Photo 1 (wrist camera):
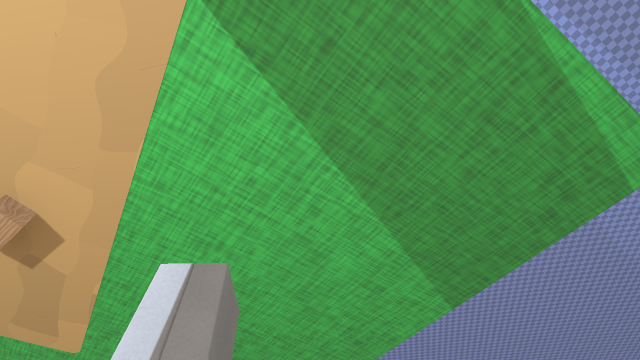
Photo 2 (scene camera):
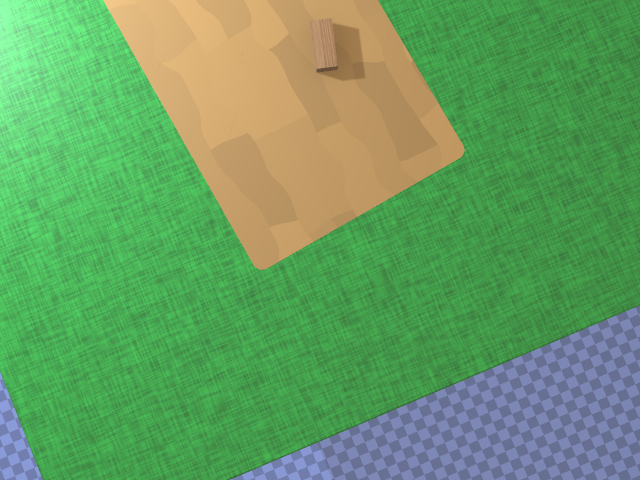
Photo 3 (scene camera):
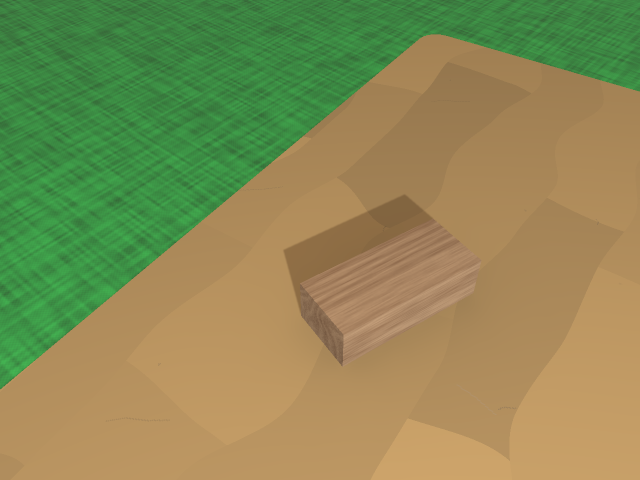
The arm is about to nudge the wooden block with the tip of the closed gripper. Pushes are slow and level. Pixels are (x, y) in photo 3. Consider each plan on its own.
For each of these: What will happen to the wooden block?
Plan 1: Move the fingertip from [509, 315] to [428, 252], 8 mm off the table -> It slides, and turns counterclockwise by about 50° (seen from above).
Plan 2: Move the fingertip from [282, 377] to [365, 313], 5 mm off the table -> It slides along with almost no turn.
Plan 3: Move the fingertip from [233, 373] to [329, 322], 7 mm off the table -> It slides along with almost no turn.
